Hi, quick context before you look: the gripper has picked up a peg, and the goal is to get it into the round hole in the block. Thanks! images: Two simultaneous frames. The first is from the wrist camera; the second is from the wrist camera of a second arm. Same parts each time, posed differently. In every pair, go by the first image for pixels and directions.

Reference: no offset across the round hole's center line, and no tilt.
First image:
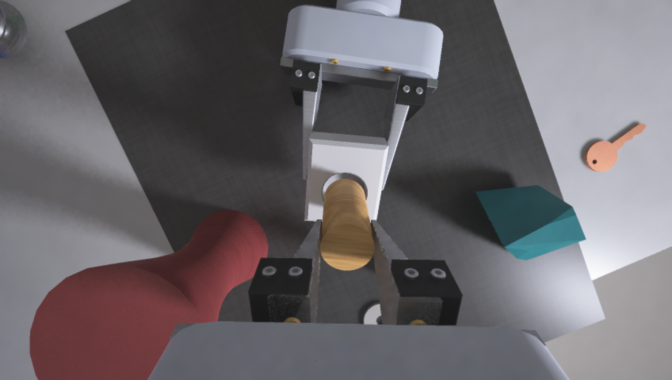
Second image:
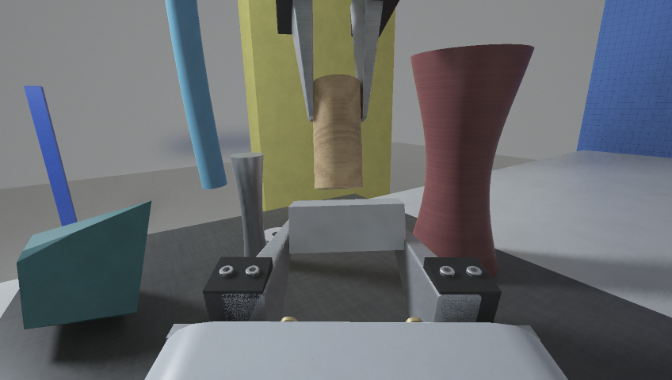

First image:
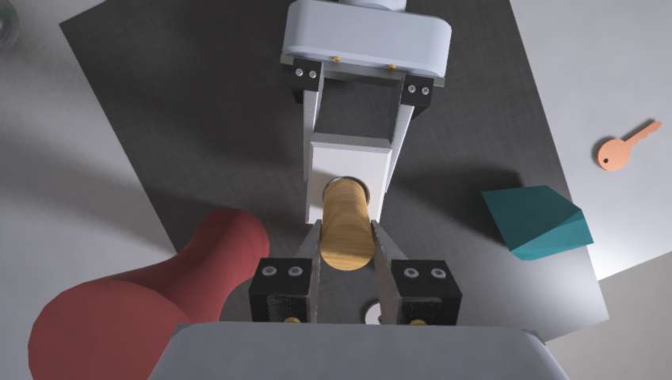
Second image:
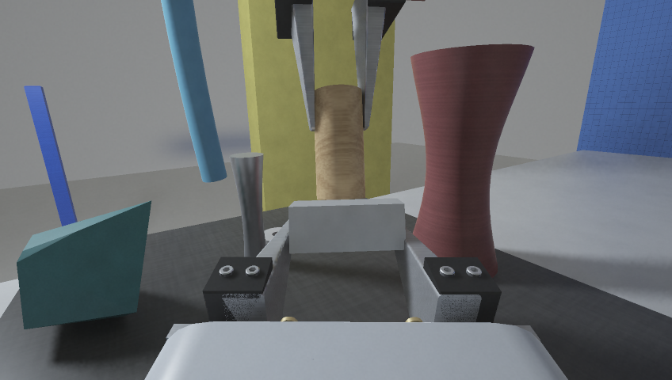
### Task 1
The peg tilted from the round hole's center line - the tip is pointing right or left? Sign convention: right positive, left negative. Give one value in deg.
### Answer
-1
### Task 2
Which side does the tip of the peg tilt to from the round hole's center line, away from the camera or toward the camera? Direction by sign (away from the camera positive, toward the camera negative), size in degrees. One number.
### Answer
3
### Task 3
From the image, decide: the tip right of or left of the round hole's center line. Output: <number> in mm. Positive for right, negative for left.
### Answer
-0.9
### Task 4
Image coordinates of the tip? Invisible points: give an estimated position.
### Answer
(344, 197)
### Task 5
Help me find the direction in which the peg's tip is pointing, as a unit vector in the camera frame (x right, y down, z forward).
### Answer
[0.03, -0.40, 0.91]

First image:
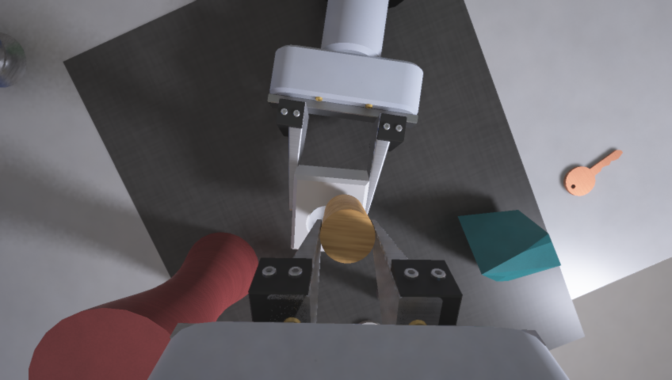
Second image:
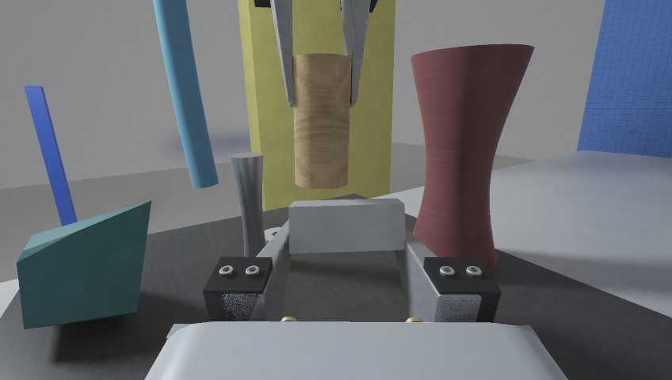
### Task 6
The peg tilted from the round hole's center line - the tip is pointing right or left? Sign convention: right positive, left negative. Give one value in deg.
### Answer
0
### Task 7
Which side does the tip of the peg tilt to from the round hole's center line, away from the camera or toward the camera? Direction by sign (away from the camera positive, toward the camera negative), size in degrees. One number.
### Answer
17
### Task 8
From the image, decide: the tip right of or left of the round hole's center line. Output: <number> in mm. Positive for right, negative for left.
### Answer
10.3
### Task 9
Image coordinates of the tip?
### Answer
(344, 214)
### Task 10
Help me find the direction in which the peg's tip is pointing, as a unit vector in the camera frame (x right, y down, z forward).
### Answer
[0.03, -0.11, 0.99]

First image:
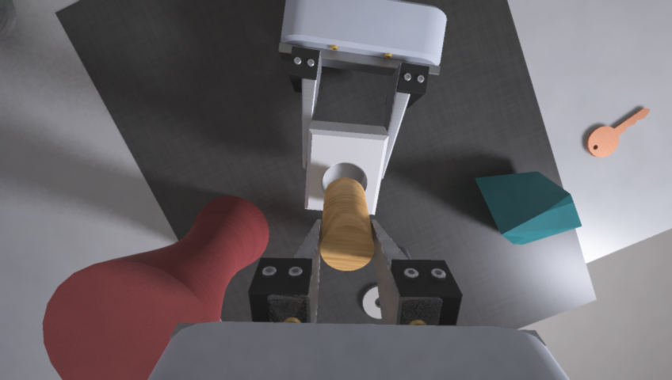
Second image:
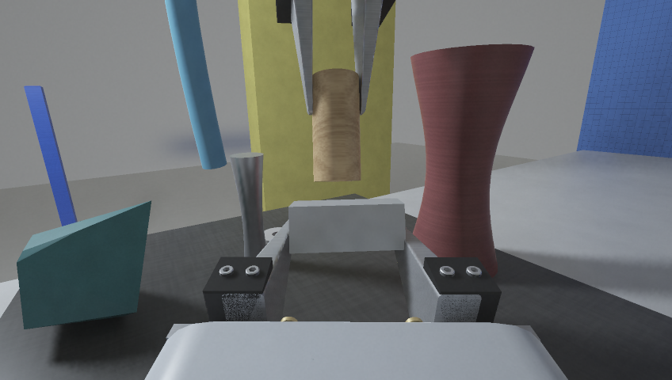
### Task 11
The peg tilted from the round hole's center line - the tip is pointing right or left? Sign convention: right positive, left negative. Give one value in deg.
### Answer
0
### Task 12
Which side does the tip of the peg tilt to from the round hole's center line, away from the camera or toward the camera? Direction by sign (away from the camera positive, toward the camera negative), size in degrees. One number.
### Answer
3
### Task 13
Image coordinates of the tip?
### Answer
(344, 196)
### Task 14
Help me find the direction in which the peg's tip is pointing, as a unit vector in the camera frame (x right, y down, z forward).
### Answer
[0.03, -0.43, 0.90]
